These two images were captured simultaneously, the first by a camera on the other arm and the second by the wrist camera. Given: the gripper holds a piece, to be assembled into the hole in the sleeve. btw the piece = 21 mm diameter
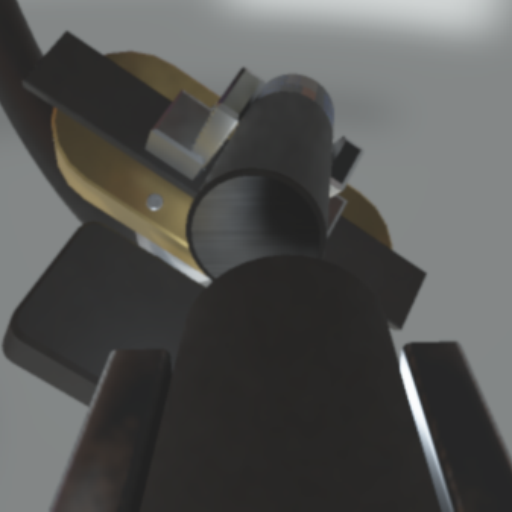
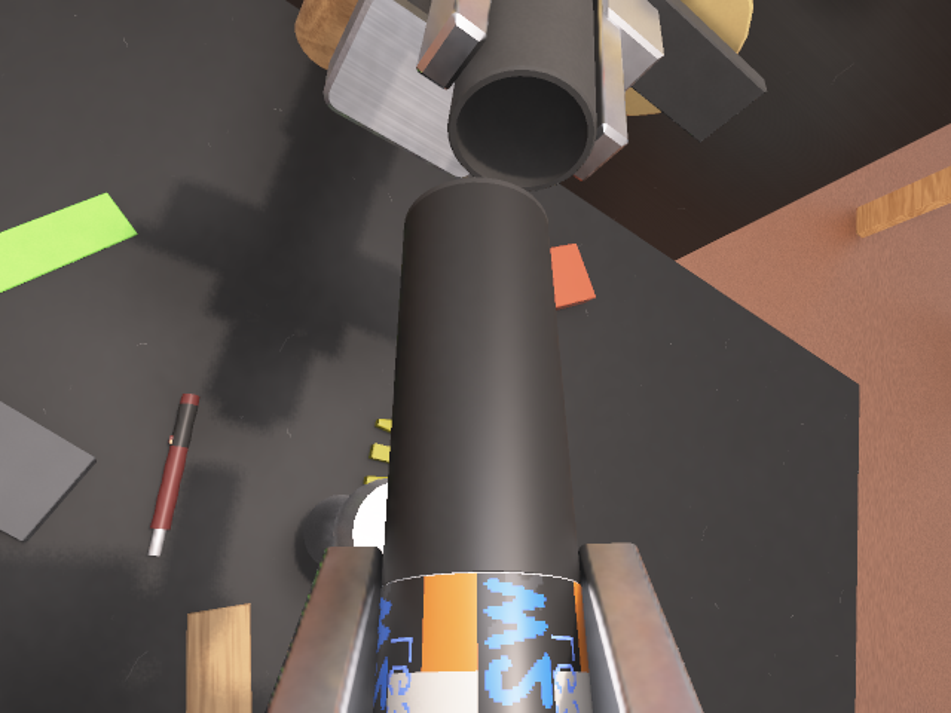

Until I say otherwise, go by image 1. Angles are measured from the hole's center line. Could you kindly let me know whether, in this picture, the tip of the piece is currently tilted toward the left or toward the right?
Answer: The tip is tilted toward the left.
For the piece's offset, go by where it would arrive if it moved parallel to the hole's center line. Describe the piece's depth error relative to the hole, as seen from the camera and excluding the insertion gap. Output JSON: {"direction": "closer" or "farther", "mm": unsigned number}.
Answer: {"direction": "closer", "mm": 3.5}
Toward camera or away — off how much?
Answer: 3.5 mm toward the camera.
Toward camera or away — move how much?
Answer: 3.5 mm away from the camera.
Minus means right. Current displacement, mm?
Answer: 4.3 mm
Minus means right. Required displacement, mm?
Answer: -4.3 mm
